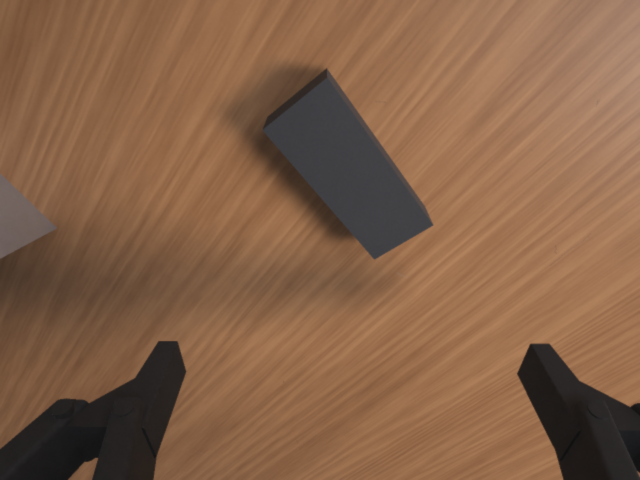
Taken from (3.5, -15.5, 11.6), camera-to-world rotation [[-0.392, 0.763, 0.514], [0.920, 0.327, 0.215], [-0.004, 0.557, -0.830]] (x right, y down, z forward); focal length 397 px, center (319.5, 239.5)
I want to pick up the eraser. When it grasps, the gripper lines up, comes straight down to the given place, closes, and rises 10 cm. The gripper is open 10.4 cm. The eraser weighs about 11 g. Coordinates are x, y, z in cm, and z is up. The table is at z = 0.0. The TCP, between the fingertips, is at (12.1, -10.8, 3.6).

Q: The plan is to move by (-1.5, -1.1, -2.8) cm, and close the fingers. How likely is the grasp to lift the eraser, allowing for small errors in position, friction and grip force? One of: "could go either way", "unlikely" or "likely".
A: unlikely

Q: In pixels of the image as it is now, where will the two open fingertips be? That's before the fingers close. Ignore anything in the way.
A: (183, 255) and (491, 257)

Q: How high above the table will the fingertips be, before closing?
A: 0.8 cm
